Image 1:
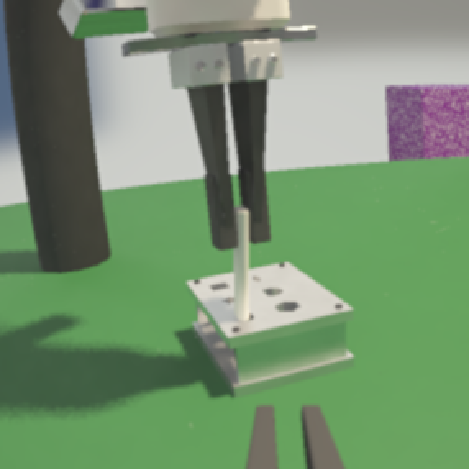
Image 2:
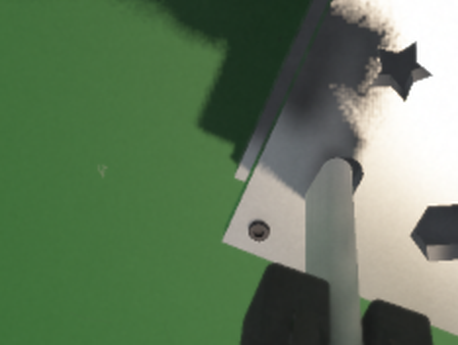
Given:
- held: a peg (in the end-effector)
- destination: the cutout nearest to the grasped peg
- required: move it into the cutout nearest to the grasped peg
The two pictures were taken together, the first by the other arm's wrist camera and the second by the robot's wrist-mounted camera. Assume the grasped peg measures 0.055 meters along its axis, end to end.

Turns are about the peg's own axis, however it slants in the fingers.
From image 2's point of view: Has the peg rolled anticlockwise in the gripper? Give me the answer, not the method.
no
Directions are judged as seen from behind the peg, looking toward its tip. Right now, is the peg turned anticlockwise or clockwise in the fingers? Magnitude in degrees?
clockwise, 6 deg
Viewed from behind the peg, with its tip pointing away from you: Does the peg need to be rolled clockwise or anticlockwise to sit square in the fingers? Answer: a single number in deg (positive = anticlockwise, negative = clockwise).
6
